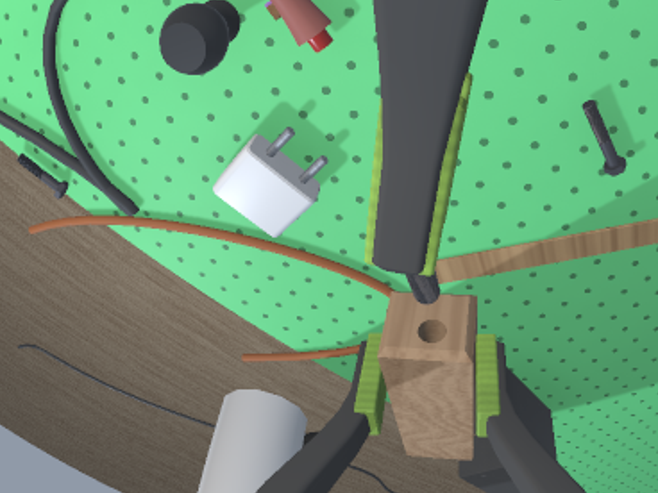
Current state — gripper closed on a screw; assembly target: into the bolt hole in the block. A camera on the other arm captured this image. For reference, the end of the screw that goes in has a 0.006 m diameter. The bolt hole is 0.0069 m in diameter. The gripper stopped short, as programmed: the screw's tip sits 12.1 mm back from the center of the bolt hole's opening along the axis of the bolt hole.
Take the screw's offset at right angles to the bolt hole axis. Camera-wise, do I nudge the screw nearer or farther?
nearer
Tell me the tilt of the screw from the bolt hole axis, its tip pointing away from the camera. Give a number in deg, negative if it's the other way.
19
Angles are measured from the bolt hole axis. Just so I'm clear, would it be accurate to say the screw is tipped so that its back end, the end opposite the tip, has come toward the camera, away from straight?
Yes
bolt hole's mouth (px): (432, 331)
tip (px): (427, 292)
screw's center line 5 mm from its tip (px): (424, 284)
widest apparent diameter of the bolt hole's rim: 29 px
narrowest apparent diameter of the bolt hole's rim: 23 px
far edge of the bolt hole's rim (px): (430, 319)
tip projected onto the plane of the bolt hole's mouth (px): (430, 325)
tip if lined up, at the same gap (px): (428, 298)
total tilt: 19°
